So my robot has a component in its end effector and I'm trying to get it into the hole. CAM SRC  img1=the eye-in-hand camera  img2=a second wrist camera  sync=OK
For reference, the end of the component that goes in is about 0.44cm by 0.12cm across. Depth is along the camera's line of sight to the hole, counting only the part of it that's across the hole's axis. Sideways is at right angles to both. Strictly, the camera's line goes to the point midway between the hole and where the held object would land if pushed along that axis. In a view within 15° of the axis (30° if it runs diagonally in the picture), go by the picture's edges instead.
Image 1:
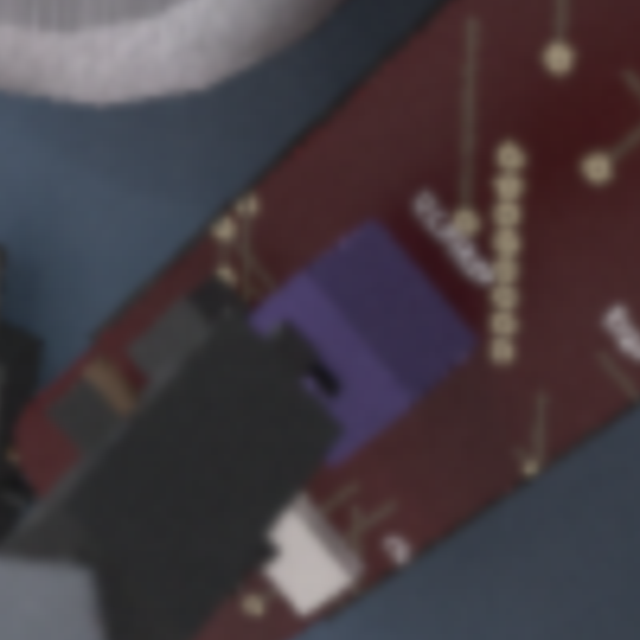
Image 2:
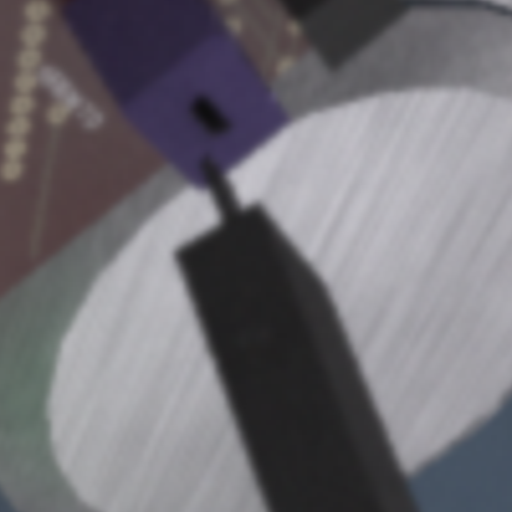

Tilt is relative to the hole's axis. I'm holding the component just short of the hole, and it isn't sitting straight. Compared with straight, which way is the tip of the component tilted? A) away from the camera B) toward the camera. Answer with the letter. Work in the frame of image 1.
A
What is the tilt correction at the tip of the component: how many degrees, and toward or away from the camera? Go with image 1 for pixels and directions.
8° toward the camera
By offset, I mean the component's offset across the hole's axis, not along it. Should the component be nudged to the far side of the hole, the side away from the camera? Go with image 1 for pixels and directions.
Yes
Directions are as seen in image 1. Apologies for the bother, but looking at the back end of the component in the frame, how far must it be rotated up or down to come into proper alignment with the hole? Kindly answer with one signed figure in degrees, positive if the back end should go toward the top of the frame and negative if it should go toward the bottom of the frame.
+6°
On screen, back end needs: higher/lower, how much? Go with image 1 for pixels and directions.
Higher, 6°
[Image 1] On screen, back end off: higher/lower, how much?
Lower, 6°
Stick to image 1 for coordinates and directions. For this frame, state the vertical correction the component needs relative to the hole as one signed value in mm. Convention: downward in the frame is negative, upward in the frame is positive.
-2.6 mm
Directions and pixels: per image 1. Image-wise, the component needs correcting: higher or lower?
Lower
